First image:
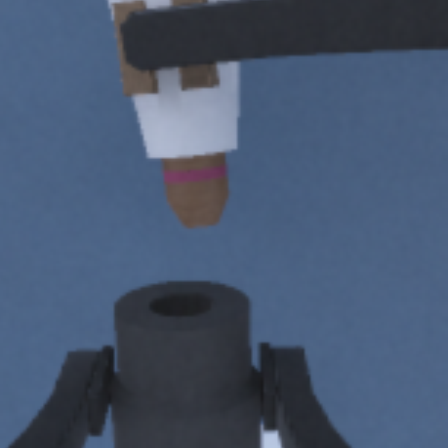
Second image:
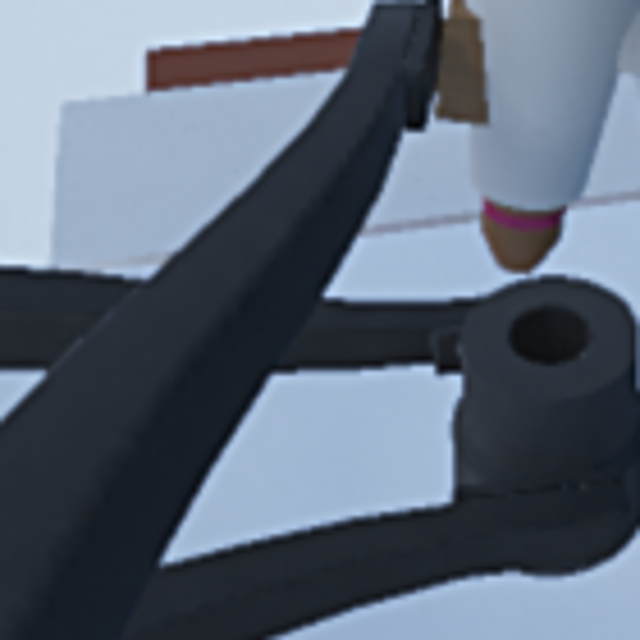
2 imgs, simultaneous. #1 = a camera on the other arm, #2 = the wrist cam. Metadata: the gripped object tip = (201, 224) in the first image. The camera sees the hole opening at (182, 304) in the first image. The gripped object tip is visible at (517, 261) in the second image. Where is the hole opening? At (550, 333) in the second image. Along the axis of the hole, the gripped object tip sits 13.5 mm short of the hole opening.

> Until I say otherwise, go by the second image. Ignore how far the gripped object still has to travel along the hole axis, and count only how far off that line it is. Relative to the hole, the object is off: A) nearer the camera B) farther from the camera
A
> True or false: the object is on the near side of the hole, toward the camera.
True
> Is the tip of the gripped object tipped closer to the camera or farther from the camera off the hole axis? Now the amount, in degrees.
closer, 6 deg
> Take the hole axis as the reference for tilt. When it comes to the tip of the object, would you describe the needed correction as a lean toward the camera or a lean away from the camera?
Away
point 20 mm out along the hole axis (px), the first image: (176, 172)
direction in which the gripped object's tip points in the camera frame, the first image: [0.10, 0.97, 0.22]
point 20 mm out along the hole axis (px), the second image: (549, 187)
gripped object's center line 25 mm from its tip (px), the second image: (545, 47)
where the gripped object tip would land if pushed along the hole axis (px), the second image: (519, 359)
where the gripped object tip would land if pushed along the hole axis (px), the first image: (204, 313)
